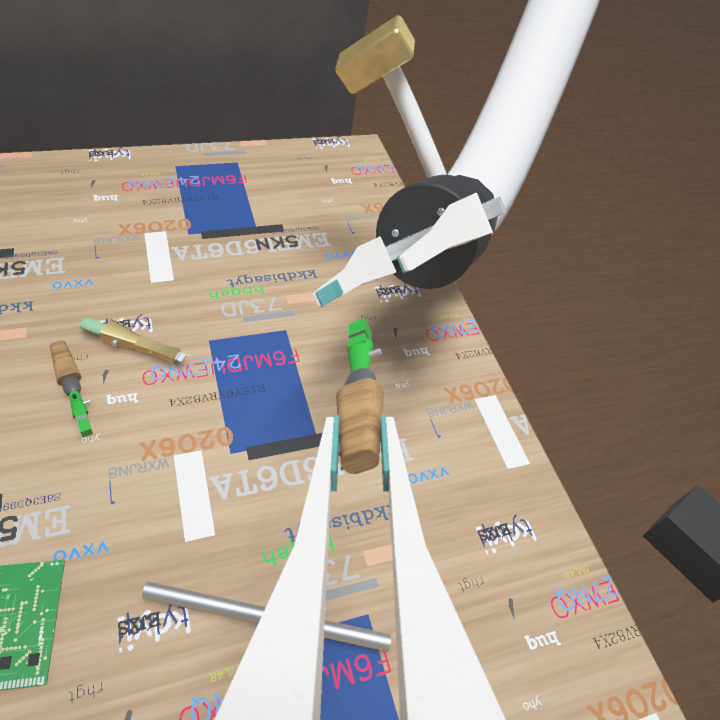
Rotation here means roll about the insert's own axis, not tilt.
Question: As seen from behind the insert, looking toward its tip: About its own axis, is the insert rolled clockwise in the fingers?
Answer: no
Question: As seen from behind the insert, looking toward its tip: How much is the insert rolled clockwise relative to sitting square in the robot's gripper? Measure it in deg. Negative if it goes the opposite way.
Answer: -24
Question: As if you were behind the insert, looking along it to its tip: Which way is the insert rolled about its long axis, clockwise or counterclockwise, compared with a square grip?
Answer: counterclockwise
